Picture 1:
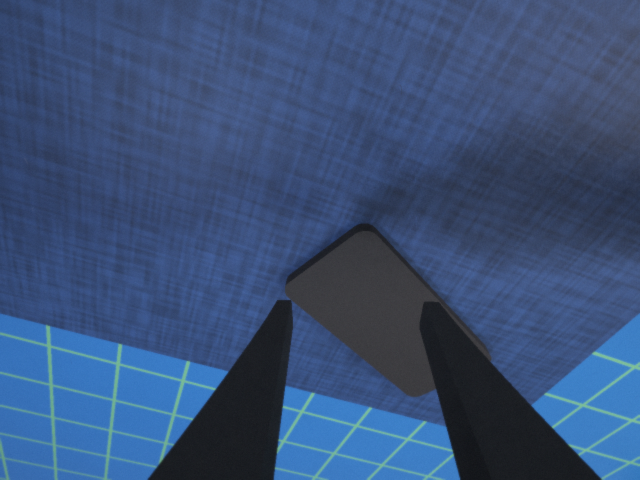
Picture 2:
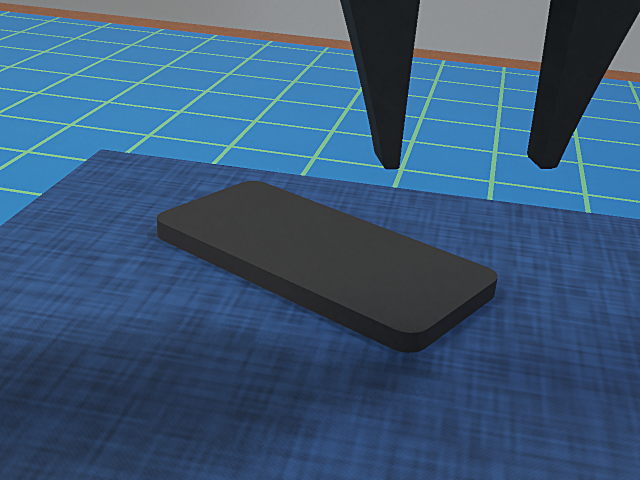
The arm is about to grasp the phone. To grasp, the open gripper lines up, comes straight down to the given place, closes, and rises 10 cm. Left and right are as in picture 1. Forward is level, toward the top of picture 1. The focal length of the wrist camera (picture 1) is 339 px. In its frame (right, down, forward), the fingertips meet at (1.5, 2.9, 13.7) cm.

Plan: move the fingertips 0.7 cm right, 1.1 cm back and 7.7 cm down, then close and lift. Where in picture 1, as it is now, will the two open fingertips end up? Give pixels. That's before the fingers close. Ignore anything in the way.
(316, 237) and (401, 237)

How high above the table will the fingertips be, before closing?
0.4 cm

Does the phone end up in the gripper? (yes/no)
no
